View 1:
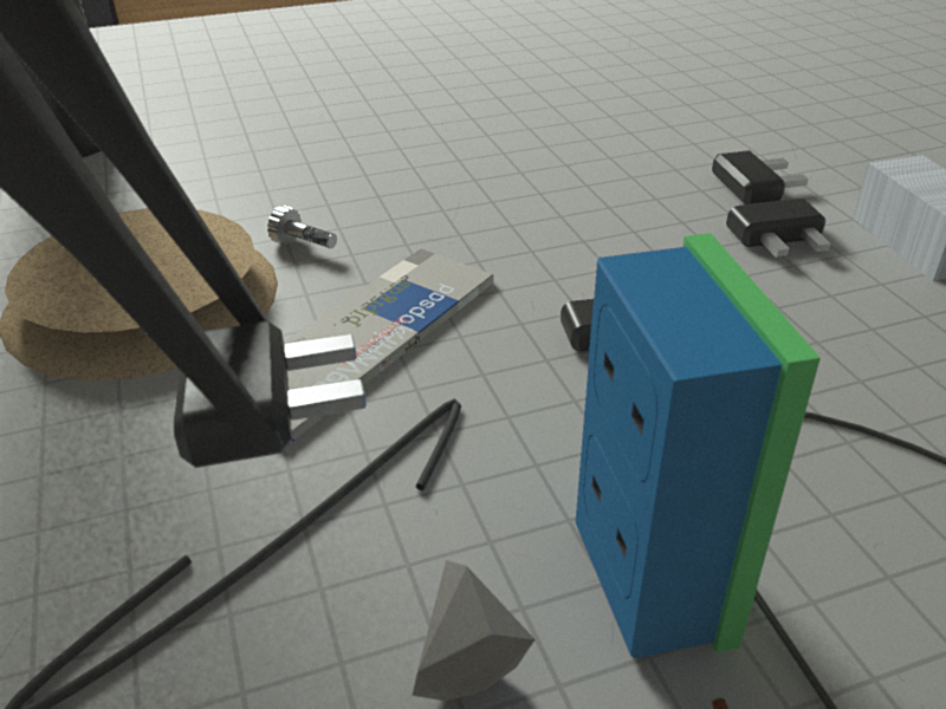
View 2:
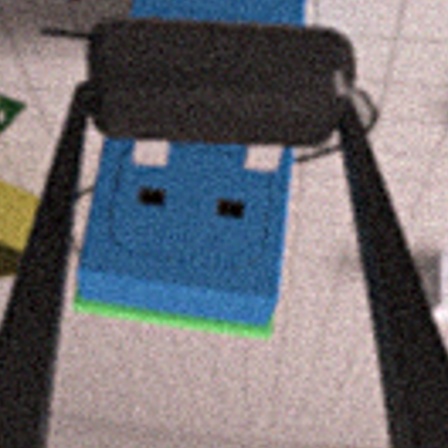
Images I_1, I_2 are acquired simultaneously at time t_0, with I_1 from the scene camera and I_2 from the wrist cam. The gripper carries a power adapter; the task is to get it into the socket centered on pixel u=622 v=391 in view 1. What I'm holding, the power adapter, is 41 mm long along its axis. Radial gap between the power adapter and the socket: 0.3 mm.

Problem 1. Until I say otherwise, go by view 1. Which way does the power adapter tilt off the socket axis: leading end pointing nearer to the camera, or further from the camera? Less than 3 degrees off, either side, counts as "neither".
neither
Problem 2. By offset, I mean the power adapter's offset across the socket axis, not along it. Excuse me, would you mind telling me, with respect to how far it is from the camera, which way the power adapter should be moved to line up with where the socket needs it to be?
Farther from the camera
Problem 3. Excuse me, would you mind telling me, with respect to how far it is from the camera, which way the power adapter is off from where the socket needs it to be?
Too near the camera
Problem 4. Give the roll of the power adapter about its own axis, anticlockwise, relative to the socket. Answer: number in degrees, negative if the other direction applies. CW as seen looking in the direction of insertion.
6.4
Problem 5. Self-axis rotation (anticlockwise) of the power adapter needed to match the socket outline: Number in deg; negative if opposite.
-6.4
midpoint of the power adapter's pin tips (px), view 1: [359, 369]
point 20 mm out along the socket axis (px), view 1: [549, 402]
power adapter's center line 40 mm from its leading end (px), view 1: [189, 396]
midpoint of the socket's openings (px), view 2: [190, 202]
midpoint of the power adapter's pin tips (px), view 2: [205, 159]
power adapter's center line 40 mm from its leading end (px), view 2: [223, 51]
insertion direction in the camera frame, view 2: [-0.03, 0.55, 0.83]
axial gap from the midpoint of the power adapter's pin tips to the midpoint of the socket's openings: 67.7 mm
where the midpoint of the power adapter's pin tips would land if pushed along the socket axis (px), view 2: [187, 264]
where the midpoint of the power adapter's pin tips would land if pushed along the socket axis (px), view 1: [626, 331]
